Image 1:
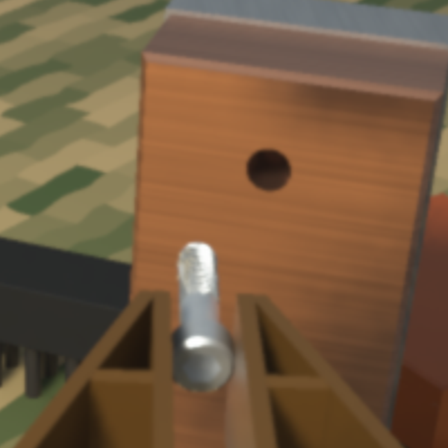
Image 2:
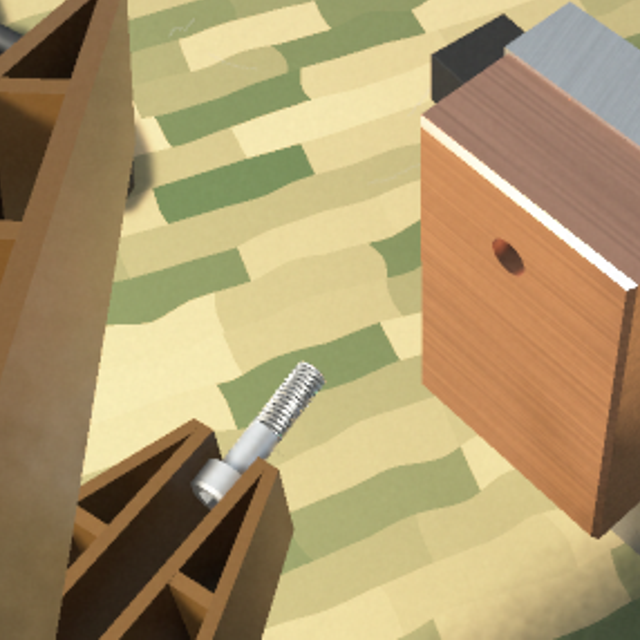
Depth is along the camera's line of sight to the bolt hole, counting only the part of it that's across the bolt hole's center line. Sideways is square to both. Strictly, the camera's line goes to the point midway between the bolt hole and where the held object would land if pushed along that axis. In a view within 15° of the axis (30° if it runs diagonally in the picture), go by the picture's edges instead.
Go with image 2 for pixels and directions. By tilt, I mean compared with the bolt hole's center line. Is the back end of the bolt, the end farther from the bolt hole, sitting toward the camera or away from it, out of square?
Toward the camera
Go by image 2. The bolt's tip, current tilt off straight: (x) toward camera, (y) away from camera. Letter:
y
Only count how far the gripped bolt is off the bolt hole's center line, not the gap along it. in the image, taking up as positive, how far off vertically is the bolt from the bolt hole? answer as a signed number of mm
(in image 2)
+3.4 mm
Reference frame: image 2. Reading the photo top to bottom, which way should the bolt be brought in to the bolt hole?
Toward the bottom
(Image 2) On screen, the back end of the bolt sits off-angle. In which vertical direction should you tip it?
Up
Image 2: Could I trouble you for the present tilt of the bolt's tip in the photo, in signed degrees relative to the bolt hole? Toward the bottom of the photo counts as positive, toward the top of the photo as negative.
-14°
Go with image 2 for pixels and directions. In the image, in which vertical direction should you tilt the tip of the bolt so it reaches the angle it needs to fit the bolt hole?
Down
